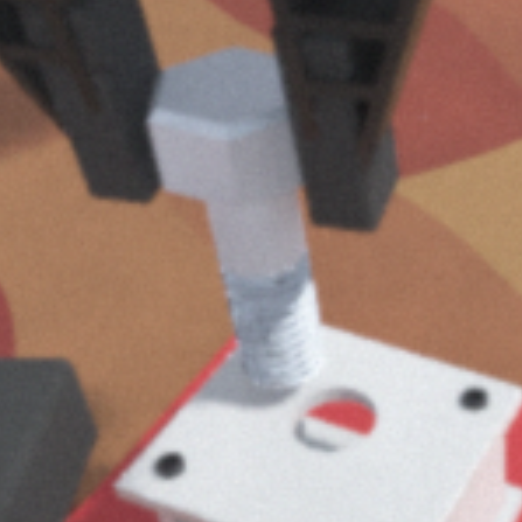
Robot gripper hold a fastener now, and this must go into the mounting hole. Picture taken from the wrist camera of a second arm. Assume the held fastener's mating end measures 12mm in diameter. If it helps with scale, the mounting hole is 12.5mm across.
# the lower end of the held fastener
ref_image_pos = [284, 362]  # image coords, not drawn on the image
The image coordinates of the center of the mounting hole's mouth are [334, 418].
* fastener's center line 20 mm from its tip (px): [263, 253]
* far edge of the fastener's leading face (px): [279, 337]
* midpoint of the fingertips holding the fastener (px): [246, 186]
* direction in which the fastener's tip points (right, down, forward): [-0.01, 0.74, 0.67]
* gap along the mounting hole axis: 5 mm
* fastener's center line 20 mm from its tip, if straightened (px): [261, 257]
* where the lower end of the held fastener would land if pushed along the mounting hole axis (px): [288, 383]
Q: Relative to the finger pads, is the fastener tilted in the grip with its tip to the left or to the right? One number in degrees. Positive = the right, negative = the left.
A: 0
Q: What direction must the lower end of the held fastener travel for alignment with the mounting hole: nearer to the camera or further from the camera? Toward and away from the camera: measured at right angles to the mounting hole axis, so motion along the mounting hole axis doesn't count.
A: nearer
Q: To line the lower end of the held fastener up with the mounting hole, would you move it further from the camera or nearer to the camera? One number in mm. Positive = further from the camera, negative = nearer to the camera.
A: -9
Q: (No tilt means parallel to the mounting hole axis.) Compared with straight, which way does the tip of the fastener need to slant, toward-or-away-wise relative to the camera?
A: Away from the camera
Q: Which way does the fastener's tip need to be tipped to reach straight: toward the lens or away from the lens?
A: Away from the lens, by 2°.
